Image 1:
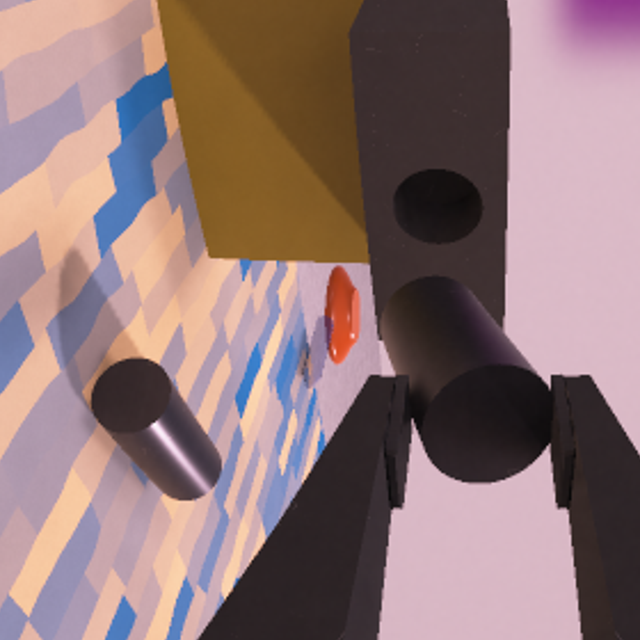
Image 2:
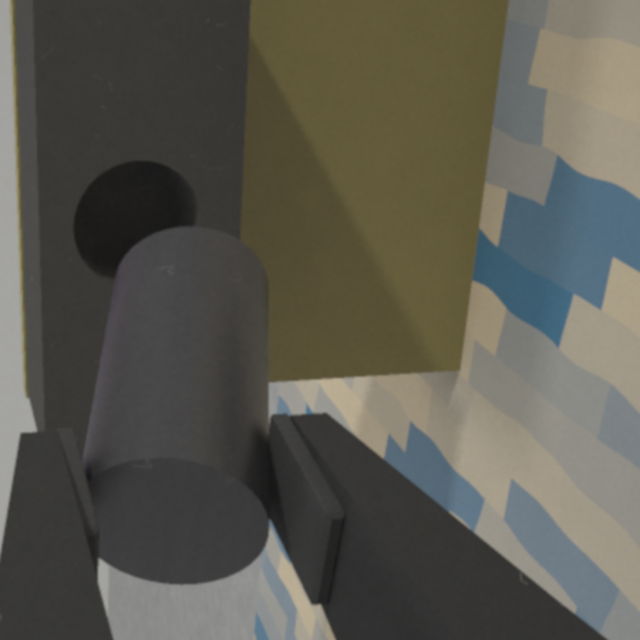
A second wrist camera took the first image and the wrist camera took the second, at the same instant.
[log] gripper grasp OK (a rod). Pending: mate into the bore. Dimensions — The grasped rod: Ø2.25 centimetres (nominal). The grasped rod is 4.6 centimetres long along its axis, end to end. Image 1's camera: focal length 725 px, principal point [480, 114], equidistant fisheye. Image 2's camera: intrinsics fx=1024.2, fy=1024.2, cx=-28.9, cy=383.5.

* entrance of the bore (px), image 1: [437, 207]
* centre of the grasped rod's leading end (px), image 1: [431, 324]
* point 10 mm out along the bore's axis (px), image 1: [435, 229]
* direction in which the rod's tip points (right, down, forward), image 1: [-0.27, -0.09, 0.96]
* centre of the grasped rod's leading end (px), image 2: [190, 290]
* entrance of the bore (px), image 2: [136, 224]
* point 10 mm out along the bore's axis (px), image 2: [147, 237]
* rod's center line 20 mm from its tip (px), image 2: [182, 379]
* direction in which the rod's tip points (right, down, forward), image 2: [0.21, -0.67, 0.72]
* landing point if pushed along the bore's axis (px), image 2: [133, 223]
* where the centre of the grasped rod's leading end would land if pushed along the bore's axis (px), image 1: [440, 208]
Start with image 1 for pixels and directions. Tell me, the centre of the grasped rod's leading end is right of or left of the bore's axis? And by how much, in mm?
1 mm right
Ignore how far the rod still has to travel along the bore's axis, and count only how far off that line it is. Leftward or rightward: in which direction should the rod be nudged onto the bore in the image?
Leftward
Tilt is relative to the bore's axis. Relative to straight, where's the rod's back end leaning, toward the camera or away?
It's leaning toward the camera.
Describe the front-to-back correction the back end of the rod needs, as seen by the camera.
Leaning away from the camera
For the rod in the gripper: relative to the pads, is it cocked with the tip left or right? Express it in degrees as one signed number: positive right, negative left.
-15
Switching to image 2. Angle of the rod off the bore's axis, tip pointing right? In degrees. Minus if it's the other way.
+14
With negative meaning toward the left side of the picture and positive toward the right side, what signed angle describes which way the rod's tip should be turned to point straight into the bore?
-14°
